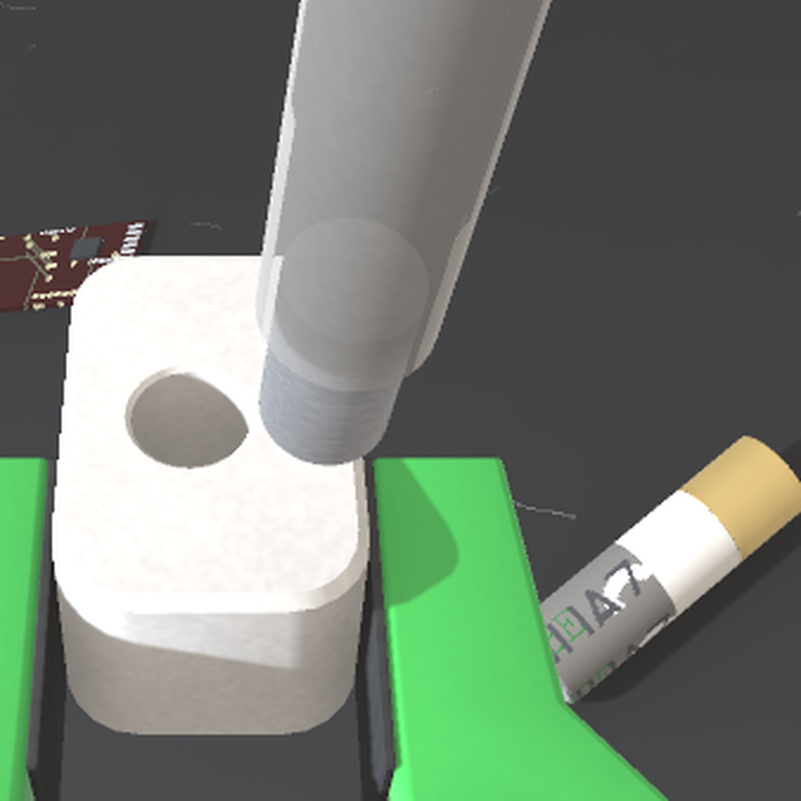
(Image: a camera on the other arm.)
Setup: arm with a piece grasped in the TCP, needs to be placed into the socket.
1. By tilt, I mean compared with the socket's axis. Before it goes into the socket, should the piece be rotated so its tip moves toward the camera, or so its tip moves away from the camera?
It should be rotated so its tip moves toward the camera.
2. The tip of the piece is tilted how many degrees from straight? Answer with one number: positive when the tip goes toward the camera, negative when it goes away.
-11°
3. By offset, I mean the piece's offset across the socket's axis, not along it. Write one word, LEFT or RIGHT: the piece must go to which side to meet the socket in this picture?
LEFT
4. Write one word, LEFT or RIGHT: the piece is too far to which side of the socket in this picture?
RIGHT
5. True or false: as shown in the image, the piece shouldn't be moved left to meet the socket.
False
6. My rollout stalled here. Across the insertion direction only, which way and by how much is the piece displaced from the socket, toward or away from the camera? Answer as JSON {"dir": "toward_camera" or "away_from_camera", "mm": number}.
{"dir": "toward_camera", "mm": 10}
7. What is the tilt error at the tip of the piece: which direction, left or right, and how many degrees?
Left, 4°
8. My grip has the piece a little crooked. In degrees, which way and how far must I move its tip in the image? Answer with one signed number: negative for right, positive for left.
-4°
